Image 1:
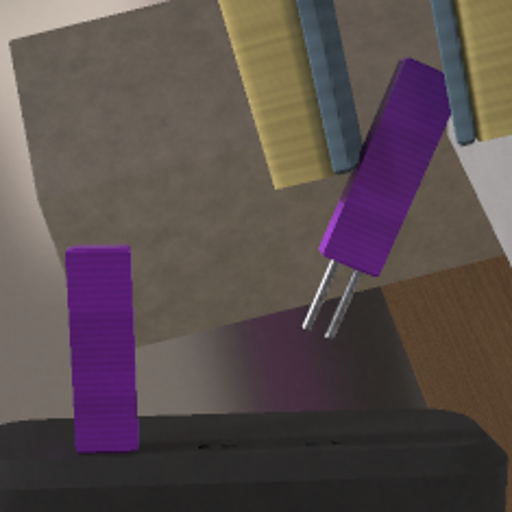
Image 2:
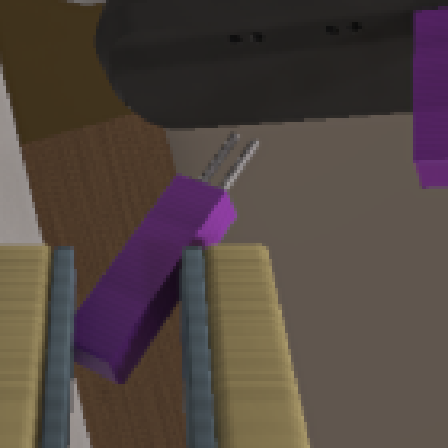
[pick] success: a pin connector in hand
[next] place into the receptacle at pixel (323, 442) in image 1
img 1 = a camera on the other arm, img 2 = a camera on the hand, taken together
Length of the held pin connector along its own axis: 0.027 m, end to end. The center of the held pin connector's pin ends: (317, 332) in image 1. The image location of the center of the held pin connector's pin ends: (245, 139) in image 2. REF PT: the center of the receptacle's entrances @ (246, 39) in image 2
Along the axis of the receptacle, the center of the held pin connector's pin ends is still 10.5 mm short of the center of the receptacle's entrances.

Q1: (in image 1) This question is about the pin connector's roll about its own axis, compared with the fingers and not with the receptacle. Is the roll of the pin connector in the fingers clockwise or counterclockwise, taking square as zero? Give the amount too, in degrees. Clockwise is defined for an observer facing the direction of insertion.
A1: Can't tell exactly from this view: somewhere between 14° counterclockwise and 44° counterclockwise. A closer look or another angle would help.
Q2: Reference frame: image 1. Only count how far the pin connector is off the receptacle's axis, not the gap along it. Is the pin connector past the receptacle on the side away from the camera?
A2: Yes
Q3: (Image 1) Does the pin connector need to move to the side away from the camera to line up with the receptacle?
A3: No
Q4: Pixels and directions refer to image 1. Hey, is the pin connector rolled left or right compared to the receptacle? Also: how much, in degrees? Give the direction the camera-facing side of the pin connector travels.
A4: Unclear from this view: somewhere between 6° left and 23° right. I'd look again from closer, or from another side.
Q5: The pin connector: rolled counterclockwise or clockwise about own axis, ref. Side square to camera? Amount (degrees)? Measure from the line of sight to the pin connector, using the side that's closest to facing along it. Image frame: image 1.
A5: Can't tell exactly from this view: somewhere between 9° clockwise and 21° counterclockwise. I'd look again from closer, or from another side.
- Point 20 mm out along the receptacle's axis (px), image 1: (324, 242)
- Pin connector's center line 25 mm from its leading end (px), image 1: (421, 94)
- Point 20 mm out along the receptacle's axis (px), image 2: (219, 187)
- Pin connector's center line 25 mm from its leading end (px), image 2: (105, 338)
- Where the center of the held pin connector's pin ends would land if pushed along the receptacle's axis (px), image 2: (257, 66)
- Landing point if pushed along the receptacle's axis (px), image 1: (317, 432)
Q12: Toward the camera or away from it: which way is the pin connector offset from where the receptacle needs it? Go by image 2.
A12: Away
